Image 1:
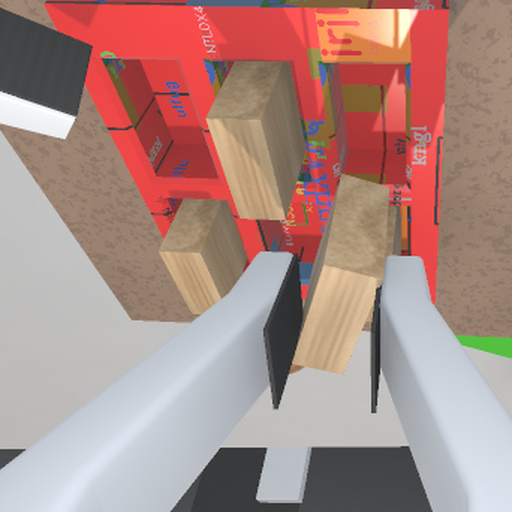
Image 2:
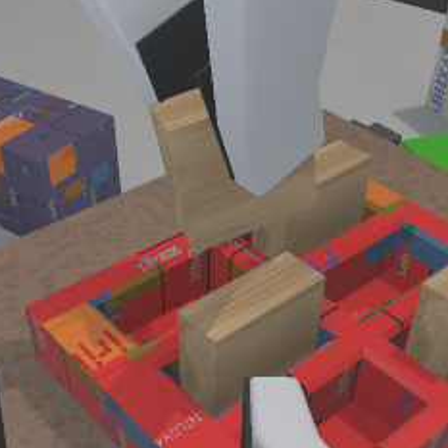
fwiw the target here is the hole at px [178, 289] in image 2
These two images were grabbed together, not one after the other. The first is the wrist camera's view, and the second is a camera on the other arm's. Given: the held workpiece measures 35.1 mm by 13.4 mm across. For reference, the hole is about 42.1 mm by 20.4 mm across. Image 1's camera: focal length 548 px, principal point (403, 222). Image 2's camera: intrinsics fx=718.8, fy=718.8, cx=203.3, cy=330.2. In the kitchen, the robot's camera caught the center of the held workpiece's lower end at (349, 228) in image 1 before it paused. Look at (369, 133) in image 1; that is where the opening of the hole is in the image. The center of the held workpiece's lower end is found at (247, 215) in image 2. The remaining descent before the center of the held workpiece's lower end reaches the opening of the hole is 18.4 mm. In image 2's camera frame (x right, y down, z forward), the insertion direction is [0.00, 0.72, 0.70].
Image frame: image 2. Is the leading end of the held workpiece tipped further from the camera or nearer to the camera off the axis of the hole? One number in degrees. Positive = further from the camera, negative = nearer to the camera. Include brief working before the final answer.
If it were straight, the held workpiece would be seen about 55° from end-on
It's seen about 51° from end-on
Its back end leans 55 - 51 = 4° nearer to the camera, so its leading end points further from the camera
Answer: 4
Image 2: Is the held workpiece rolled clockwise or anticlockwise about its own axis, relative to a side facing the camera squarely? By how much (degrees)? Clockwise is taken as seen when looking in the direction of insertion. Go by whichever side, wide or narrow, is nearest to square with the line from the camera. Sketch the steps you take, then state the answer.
Across its leading end, its midline runs from (187, 238) to (306, 192)
Square to the camera, that would run from (183, 226) to (312, 204)
So it's rolled about 18° anticlockwise
Answer: 18° anticlockwise
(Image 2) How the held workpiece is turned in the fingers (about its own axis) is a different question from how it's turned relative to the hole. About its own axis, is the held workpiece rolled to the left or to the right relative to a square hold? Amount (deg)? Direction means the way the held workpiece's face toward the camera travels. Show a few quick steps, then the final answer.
Across its leading end, its midline runs from (187, 238) to (306, 192)
Square in the fingers, that would run from (197, 249) to (294, 183)
So it's rolled about 18° to the left
Answer: 18° left
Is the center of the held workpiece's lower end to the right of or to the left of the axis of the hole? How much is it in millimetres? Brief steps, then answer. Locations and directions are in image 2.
Leading end at (247, 215), hole at (178, 289)
Gap along the axis ≈ 18.4 mm
Pushed straight in, it lands at (244, 268)
Its miss has a component of 66.5 px to the right
Scale that way ≈ 3.55 px/mm
Offset = 66.5 / 3.55 = 18.7 mm
Answer: 18.7 mm right
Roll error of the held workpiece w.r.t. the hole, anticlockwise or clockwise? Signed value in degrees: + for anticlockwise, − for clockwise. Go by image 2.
-19
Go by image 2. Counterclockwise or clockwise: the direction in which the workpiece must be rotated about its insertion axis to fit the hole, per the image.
counterclockwise
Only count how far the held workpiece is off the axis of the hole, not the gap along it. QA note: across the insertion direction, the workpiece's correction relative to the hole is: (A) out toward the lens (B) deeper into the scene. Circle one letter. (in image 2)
A
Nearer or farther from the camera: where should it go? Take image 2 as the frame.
nearer
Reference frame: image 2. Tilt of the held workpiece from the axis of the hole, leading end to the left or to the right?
right
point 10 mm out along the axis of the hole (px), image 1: (365, 156)
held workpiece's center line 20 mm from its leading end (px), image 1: (341, 276)
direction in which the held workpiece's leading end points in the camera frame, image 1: [0.02, -0.61, 0.80]
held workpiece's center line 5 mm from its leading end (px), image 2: (245, 200)
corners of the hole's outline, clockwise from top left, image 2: (94, 302), (212, 242), (259, 276), (138, 343)
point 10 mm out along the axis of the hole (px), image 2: (177, 260)
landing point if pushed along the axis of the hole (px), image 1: (356, 184)
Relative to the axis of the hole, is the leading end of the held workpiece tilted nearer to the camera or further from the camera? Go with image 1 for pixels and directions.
further
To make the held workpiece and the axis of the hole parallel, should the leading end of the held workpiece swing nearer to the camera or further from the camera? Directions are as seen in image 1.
nearer
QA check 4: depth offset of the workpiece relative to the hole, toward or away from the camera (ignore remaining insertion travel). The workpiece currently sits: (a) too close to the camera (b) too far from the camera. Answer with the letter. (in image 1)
b
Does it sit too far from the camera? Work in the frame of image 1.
Yes.
